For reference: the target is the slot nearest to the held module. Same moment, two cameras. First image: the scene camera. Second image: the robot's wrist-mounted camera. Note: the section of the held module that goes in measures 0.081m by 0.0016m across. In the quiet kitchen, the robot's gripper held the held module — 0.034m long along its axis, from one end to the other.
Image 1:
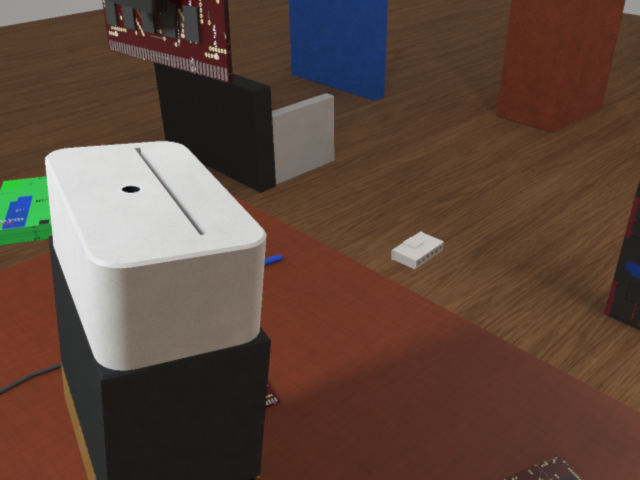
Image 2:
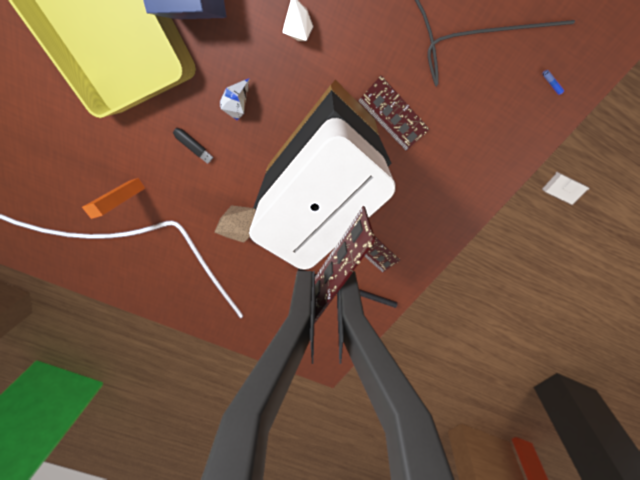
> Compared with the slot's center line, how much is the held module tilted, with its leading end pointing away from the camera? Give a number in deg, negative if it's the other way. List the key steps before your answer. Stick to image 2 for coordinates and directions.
Leading end at (326, 262)
30 mm back along its center line: (326, 298)
If it were straight, that would be at (326, 303)
The difference has a component of 4.8 px nearer to the camera
At about 1.37 px/mm, that's 4.8 / 1.37 = 3.5 mm
Its back end leans asin(3.5 / 30) = 7° that way, so its leading end points further from the camera
=> 7

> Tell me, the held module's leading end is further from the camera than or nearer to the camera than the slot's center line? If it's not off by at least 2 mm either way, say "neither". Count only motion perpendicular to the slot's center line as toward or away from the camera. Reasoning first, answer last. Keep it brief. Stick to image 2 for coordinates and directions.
Image 2: leading end at (326, 262), slot at (329, 217)
Image 1: leading end at (163, 64), slot at (166, 185)
Let g be the gap along the axis, d the offset away from image 2's camera, and s the offset to the right in image 2
s ≈ -2.8 mm
In image 2 it looks 25.7 mm out along the axis: 0.55 g + 0.84 d + 0.01 s = 25.7
In image 1 it looks 40.6 mm out along the axis: 0.92 g - 0.21 d + 0.34 s = 40.6
Solving: g = 45.4 mm, d = 0.9 mm
=> neither

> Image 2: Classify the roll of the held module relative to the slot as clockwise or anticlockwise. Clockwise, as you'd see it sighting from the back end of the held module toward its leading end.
Anticlockwise

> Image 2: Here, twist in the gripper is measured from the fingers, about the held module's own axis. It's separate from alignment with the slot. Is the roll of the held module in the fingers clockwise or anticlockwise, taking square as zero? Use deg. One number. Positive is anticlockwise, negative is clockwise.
-28

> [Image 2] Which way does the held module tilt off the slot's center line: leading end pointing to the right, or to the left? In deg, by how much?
0 degrees
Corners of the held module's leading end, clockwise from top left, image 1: (111, 51), (115, 50), (229, 81), (225, 81)
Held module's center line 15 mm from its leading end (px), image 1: (158, 17)
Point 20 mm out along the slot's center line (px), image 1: (166, 134)
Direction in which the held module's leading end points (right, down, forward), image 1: [0.01, 0.91, 0.42]
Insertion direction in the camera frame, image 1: [-0.10, 0.88, 0.46]
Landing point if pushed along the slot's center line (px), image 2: (325, 219)
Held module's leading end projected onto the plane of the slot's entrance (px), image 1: (164, 188)
